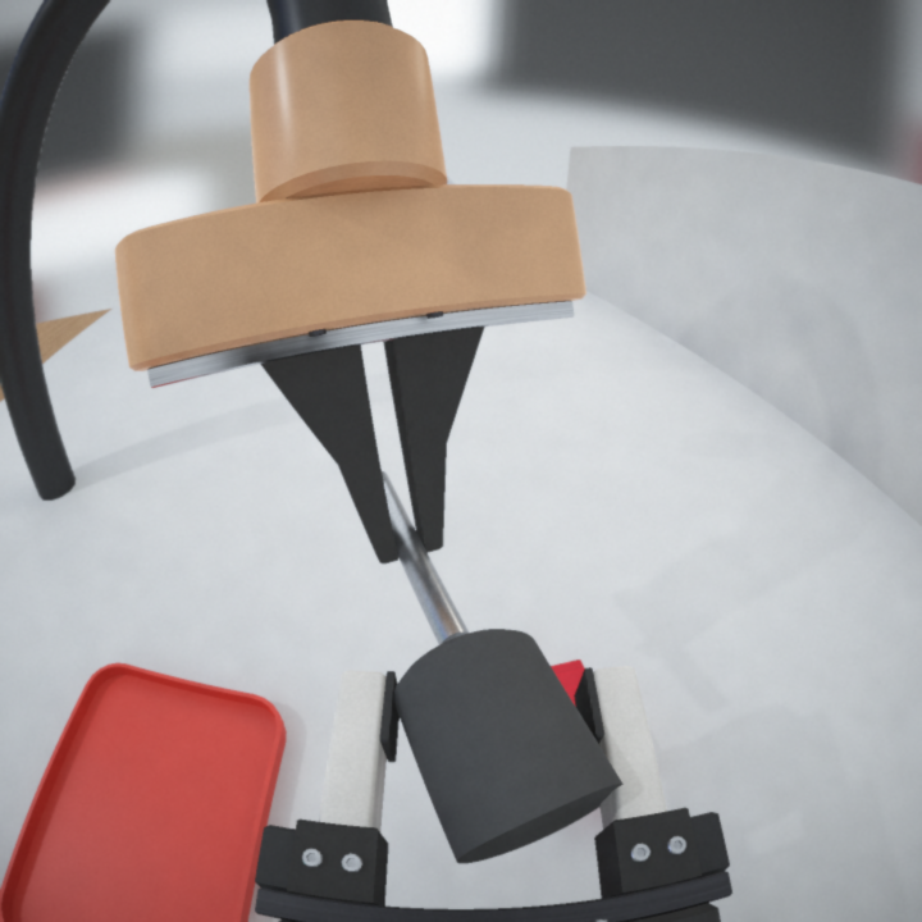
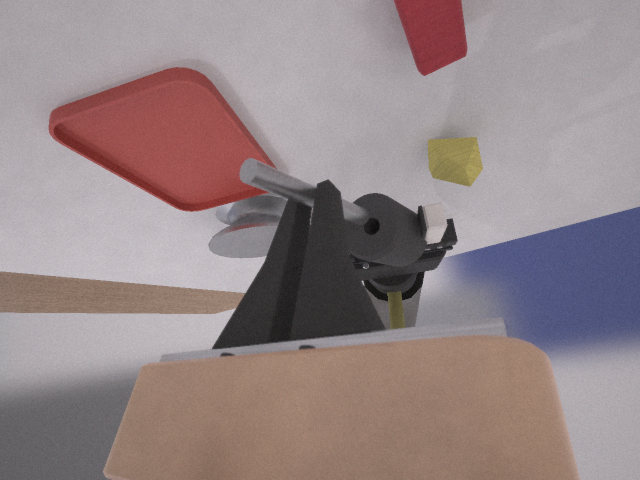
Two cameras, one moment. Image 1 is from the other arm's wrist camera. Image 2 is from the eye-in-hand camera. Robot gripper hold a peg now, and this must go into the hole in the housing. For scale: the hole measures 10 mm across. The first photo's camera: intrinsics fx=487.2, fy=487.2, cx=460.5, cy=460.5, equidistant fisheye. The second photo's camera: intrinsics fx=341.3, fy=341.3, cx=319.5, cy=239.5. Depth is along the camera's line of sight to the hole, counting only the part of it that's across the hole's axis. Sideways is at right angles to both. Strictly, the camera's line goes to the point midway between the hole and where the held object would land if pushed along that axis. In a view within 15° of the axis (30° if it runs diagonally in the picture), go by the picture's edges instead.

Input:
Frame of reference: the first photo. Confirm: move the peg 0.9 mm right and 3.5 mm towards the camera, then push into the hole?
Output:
Yes. It's already straight, so go ahead.
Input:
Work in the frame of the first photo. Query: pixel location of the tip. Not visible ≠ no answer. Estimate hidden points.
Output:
(456, 642)
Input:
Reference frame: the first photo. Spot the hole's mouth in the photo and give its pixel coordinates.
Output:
(471, 667)
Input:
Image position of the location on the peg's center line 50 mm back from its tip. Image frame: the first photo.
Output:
(401, 530)
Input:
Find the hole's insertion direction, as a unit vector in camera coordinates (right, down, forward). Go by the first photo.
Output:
[0.36, 0.54, -0.76]
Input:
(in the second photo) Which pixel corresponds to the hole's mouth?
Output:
(371, 226)
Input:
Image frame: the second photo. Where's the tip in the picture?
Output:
(361, 216)
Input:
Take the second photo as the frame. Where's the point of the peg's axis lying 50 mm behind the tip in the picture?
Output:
(304, 193)
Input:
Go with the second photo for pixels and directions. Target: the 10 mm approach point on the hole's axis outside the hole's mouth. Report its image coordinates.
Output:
(363, 223)
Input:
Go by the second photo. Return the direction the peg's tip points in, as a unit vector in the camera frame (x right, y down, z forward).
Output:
[0.59, 0.15, 0.79]
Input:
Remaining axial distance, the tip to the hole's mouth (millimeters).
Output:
11.0 mm
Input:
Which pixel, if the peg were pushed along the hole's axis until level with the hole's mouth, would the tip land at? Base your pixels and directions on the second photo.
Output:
(370, 220)
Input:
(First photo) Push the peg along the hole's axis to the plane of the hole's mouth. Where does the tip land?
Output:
(470, 673)
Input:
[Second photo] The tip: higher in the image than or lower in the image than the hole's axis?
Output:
Higher
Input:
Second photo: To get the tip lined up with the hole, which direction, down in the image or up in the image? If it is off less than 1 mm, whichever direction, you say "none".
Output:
Down
